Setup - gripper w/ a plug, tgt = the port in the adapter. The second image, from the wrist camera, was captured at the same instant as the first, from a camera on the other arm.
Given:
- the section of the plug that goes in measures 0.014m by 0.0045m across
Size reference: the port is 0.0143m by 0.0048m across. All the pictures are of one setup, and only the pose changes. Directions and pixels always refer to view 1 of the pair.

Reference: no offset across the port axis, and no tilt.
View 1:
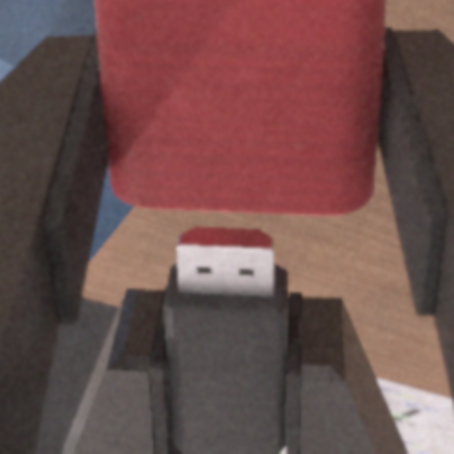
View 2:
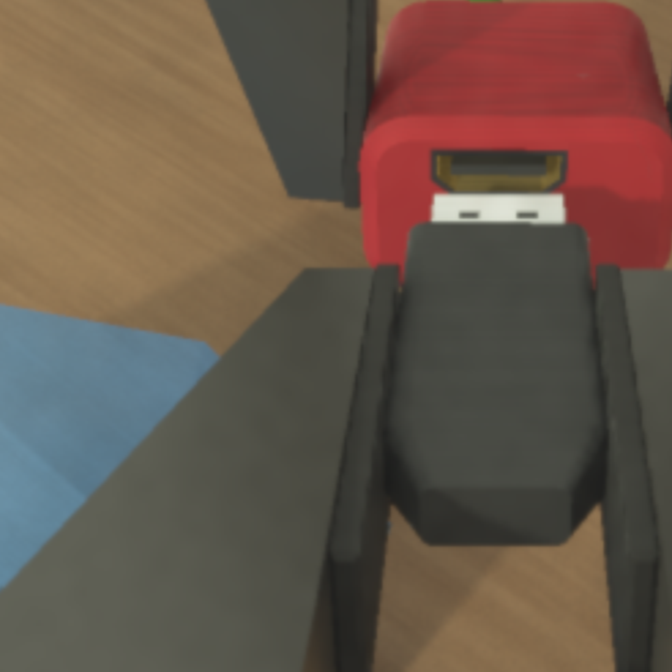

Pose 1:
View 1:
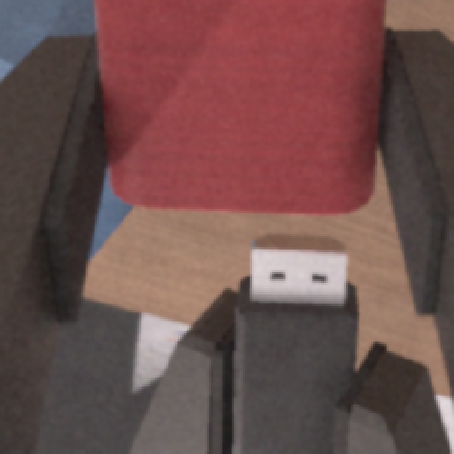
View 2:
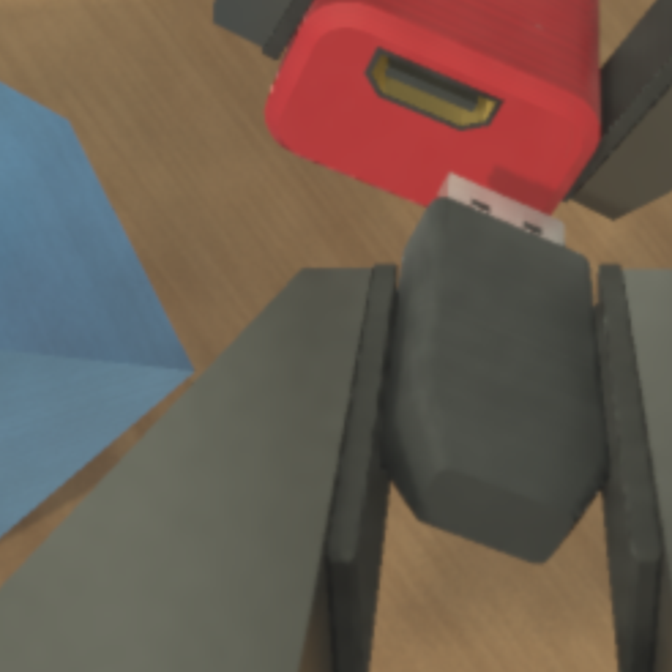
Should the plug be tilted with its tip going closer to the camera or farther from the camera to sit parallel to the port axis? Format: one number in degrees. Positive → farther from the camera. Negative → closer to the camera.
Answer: -9

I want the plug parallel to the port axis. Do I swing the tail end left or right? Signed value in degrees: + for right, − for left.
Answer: 1
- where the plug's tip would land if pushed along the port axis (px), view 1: (300, 180)

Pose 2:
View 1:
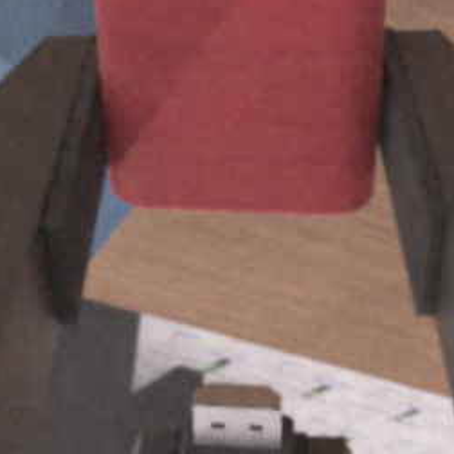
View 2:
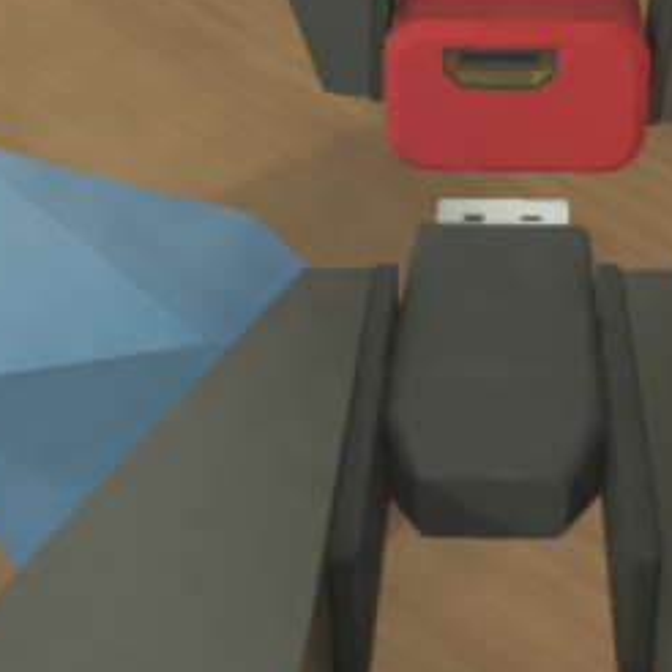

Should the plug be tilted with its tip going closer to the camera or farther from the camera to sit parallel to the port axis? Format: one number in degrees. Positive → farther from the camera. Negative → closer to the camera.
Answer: -2

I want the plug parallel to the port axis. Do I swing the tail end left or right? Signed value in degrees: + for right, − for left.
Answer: 0
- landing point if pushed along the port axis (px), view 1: (234, 194)

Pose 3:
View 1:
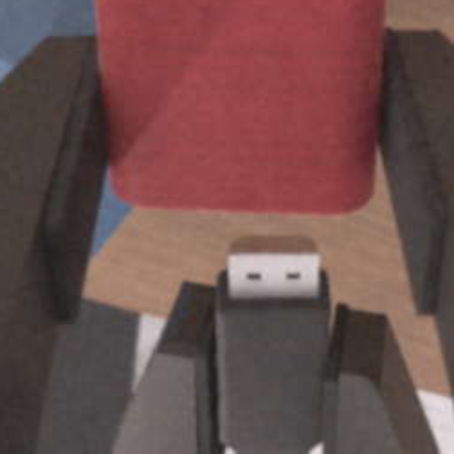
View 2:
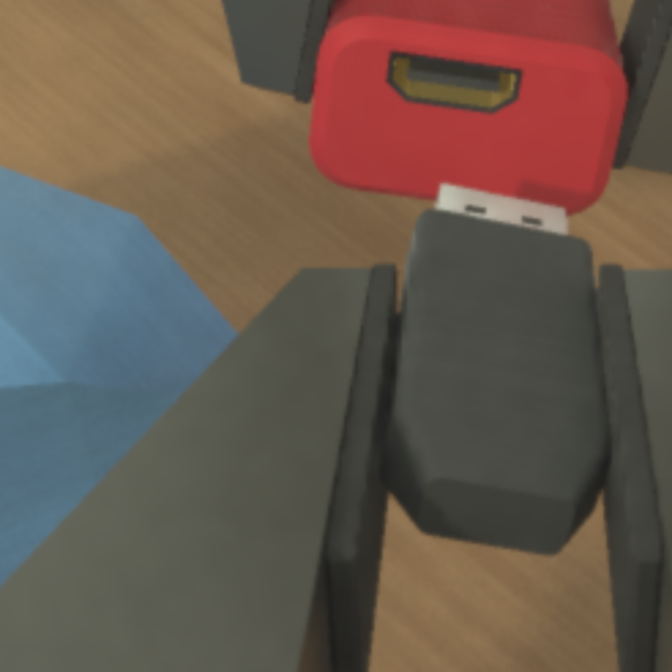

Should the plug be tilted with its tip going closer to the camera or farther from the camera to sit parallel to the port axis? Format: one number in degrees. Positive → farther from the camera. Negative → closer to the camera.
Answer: 0

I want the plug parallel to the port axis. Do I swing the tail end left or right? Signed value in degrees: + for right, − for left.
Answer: 0
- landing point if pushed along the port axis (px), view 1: (273, 161)
